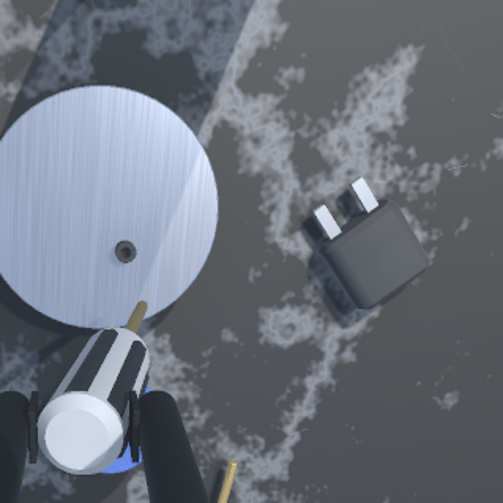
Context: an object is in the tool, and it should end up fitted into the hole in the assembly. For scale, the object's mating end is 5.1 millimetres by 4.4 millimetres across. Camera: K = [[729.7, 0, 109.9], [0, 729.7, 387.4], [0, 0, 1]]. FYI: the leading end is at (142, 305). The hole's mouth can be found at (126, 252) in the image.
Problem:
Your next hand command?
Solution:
Tilt the object's back end 12° right, pivoting on its leading end. Roll it 3° clockwise, as seen from its back end. Move the object 4.7 mm left and 17.7 mm up in the image. Then guide it straight in.
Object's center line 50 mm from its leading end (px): (127, 335)
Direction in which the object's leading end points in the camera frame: [0.15, -0.33, 0.93]
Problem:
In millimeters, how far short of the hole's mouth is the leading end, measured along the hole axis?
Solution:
Hard to tell when looking along the axis: about 13 to 49 mm. A look from the side would help.
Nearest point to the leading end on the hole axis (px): (132, 265)
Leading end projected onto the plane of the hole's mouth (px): (135, 289)
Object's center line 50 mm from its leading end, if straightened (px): (156, 335)
